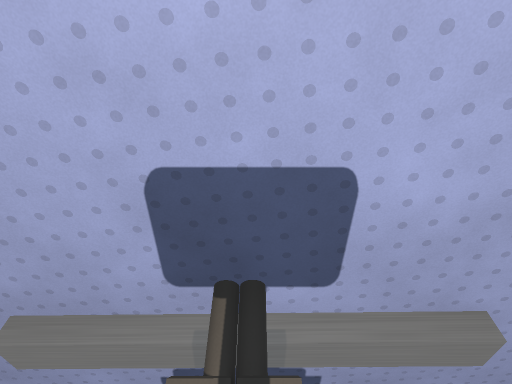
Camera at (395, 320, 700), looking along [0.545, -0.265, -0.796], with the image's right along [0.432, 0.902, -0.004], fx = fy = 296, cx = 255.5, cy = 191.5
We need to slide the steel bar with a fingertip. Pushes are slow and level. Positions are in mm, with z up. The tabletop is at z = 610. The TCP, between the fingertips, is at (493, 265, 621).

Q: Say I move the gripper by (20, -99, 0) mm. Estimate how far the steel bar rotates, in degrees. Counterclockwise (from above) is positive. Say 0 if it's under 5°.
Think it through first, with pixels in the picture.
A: The push goes from (239, 286) to (101, 350).
In the picture, it goes mostly left.
The center of mass is at (245, 340). Projected to the push's height, it's at (245, 346).
The push's line passes above the center of mass.
Pushing left, above the center of mass, turns it counterclockwise.
Answer: 8

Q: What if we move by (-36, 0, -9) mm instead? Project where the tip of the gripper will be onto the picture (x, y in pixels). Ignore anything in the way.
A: (198, 218)

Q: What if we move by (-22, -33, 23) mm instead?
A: (129, 330)
